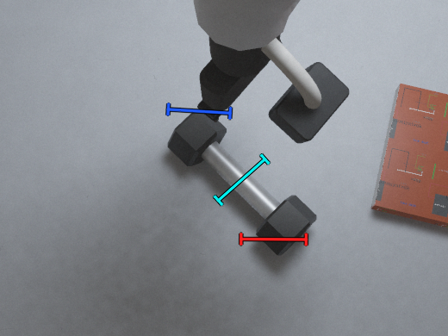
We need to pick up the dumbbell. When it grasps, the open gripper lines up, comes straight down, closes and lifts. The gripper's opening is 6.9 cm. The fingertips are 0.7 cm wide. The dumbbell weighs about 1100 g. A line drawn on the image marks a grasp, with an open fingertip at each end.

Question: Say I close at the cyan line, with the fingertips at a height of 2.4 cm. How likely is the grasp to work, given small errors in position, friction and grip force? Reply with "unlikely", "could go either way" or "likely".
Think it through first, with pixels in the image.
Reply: Open fingertips: (218, 200) and (264, 159)
Way in: clear.
The fingers overlap it by 1.5 cm from their tips.
Width at the pads: 2.3 cm
Once gripped, the pads press on it head-on.
Weight: about 1100 g
Center of mass: (241, 180), 0.1 cm horizontally from the middle of where it's gripped
The pads can hold that.
Answer: likely
